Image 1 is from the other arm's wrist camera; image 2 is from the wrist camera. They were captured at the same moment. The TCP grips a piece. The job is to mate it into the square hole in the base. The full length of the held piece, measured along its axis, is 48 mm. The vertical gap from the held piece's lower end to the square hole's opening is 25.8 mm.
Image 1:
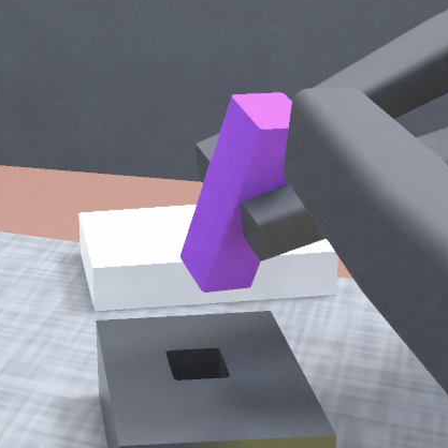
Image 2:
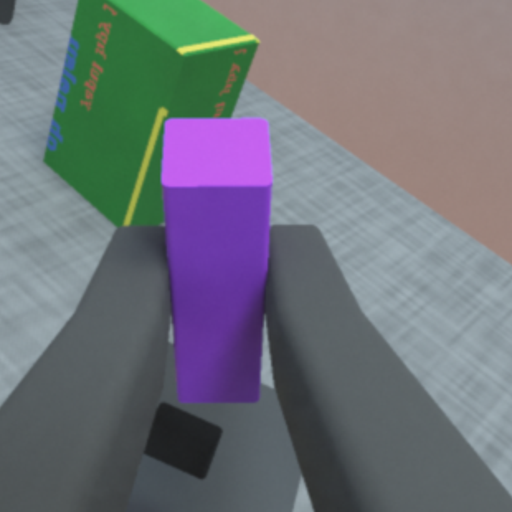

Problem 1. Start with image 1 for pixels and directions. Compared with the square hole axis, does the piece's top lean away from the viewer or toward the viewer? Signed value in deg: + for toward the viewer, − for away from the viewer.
13
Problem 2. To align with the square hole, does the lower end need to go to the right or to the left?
left
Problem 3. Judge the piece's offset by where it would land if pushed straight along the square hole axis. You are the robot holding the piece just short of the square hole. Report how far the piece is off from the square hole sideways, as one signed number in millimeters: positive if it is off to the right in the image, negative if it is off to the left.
+4.4 mm
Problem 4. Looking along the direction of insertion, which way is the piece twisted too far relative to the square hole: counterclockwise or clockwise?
counterclockwise
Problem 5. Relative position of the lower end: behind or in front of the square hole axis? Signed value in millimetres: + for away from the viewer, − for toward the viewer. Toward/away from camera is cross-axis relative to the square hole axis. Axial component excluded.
1.4
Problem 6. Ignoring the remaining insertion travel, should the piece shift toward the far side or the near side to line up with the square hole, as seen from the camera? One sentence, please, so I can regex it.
It should shift toward the near side.
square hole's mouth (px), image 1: (197, 363)
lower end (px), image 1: (214, 270)
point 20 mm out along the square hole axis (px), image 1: (196, 293)
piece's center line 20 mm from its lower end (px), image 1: (237, 208)
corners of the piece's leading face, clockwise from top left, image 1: (178, 254), (226, 250), (252, 287), (202, 293)
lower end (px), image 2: (218, 369)
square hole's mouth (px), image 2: (182, 439)
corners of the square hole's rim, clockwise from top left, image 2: (160, 400), (224, 428), (204, 481), (136, 450)
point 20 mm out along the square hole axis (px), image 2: (212, 372)
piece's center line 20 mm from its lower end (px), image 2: (217, 292)
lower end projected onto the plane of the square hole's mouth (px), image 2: (177, 457)
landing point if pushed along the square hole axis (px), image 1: (214, 361)
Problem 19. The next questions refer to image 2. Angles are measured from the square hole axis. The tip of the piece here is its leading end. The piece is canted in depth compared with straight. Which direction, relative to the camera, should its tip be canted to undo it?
Toward the camera
